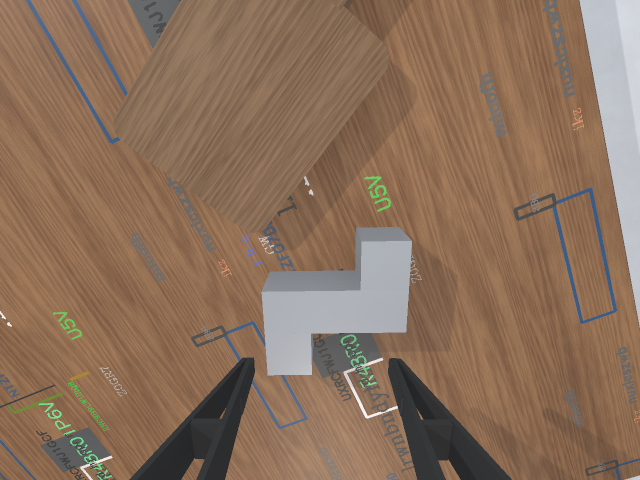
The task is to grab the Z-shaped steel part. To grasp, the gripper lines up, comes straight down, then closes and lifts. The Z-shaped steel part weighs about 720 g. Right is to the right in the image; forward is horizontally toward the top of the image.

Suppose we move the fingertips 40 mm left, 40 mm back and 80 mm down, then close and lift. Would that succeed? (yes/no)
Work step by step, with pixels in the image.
Open fingertips: (217, 334) and (290, 334)
Their height above the table: 14 mm
Way in: a finger hits the Z-shaped steel part at (288, 352).
Answer: no

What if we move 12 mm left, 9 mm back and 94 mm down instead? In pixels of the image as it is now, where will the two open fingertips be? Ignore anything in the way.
(266, 276) and (337, 276)

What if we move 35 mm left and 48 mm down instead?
(199, 297) and (291, 297)

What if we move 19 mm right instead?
(312, 364) and (446, 365)

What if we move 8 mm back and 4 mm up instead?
(253, 395) and (389, 395)
